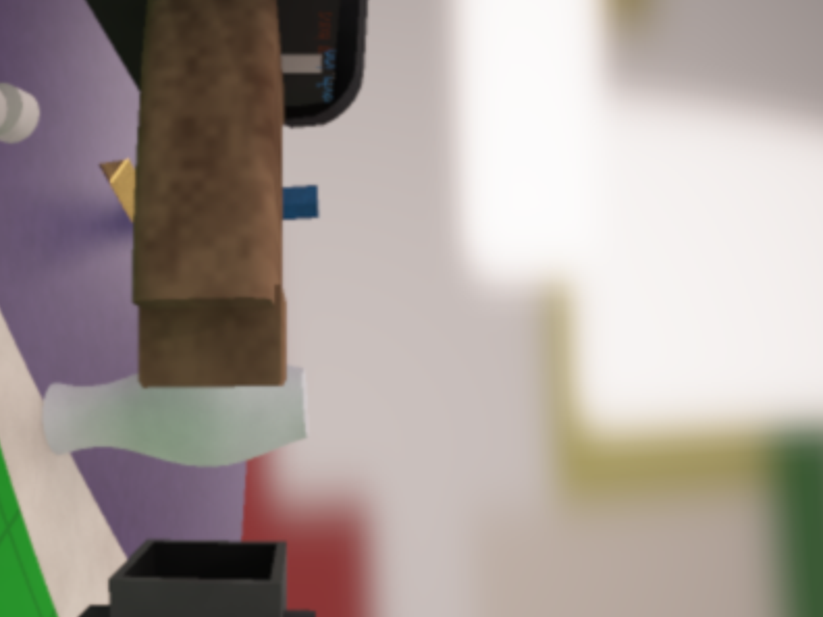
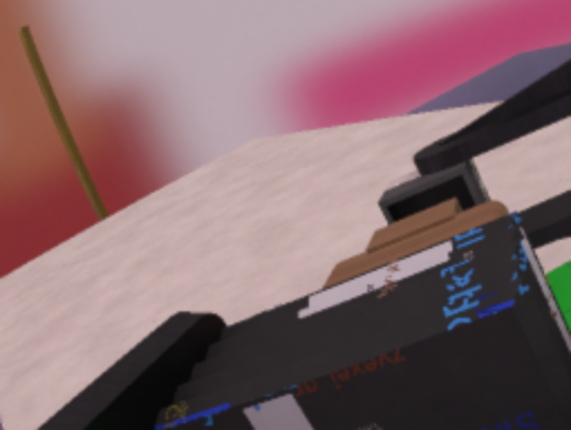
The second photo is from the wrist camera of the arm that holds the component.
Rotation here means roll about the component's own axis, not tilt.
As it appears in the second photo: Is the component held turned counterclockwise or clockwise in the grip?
counterclockwise
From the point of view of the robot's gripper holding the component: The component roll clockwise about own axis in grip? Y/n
no
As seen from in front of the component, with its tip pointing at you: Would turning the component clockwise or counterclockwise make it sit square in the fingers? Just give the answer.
counterclockwise
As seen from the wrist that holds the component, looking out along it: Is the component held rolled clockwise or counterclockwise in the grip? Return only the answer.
counterclockwise
